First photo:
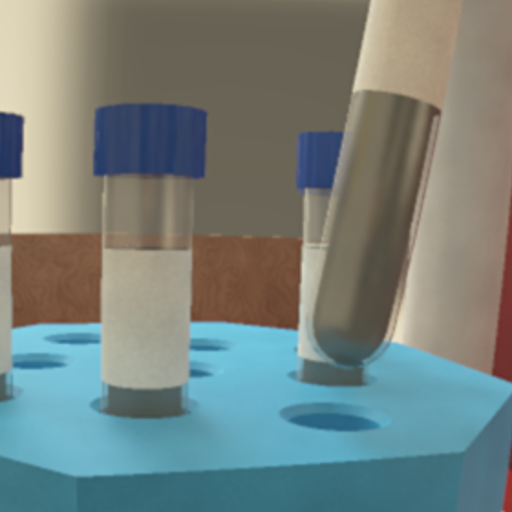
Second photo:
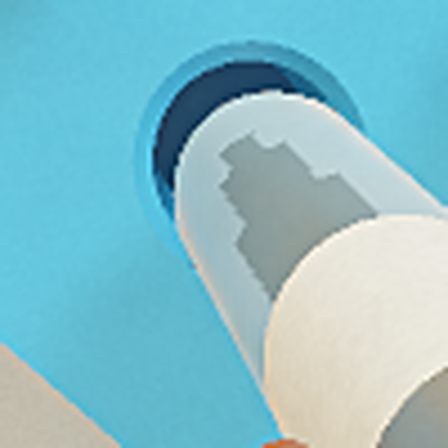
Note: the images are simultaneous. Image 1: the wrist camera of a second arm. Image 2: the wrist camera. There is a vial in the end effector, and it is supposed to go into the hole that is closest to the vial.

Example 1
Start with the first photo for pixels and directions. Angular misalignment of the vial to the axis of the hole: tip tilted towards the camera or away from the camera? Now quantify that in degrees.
2 degrees towards
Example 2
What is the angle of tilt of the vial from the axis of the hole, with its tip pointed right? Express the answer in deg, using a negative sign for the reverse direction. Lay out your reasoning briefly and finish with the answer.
Tip at (340, 366)
50 mm back along its center line: (390, 135)
If it were straight, that would be at (350, 129)
The difference has a component of 40.3 px right
At about 4.78 px/mm, that's 40.3 / 4.78 = 8.4 mm
Its rear end leans asin(8.4 / 50) = 10° that way, so its tip points left
Final answer: -10
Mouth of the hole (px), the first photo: (335, 415)
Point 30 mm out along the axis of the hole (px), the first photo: (343, 276)
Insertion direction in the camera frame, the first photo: [-0.03, 0.98, 0.19]
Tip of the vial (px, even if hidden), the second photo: (258, 175)
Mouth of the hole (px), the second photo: (251, 161)
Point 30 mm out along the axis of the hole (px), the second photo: (271, 187)
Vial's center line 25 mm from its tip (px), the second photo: (309, 239)
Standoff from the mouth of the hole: 11.0 mm
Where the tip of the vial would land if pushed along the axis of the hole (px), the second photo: (251, 166)
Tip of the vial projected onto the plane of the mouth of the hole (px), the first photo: (337, 416)
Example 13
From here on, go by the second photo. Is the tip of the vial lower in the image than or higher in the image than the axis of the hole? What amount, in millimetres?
0.5 mm lower
